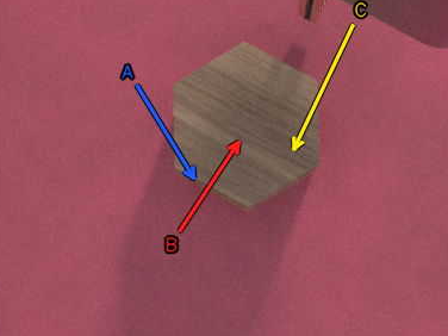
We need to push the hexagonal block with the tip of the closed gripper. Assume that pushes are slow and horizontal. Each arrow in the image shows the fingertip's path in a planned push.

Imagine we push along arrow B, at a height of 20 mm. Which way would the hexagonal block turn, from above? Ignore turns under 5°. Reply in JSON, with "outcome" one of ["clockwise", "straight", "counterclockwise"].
{"outcome": "straight"}
